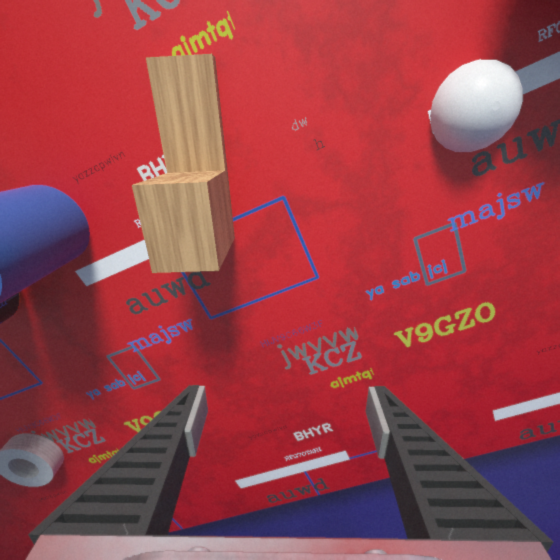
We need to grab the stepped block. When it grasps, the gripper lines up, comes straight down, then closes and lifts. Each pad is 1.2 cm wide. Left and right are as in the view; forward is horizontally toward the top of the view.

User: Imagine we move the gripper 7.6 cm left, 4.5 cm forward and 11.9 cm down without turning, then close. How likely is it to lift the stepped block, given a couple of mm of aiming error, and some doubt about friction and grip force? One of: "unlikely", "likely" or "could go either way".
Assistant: unlikely

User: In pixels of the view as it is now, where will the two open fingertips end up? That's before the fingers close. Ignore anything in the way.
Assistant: [124, 202] and [212, 202]

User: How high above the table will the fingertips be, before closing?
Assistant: 3.6 cm
